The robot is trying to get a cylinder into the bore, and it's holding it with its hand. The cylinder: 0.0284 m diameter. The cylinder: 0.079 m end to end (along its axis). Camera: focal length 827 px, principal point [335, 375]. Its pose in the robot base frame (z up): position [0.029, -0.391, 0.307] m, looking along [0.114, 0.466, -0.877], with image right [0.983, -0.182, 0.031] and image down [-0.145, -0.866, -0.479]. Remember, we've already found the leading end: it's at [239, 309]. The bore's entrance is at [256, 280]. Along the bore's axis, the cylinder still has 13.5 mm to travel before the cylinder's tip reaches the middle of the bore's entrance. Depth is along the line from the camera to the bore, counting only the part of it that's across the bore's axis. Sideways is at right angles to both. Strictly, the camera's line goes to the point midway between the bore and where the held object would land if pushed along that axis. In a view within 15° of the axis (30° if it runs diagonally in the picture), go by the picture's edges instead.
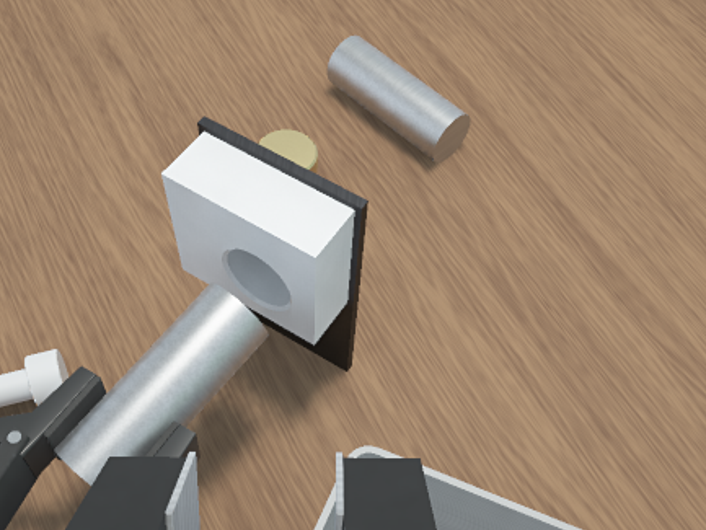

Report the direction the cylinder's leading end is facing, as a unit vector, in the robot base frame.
[0.76, 0.61, 0.21]
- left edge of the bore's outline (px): [226, 255]
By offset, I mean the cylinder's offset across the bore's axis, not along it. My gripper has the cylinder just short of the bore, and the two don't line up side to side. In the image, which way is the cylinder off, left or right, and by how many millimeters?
Right, 2.1 mm
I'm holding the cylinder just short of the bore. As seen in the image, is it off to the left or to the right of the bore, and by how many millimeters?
To the right, 2.1 mm
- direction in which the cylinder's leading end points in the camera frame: [0.65, -0.74, 0.18]
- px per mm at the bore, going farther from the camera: 1.2
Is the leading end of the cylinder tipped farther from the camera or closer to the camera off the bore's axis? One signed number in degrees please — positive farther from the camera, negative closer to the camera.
-15
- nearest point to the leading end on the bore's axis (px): [234, 306]
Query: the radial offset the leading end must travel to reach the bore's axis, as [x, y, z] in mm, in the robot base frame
[-1.4, 1.4, 0.8]
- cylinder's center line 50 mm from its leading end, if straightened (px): [152, 412]
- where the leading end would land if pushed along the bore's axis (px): [260, 284]
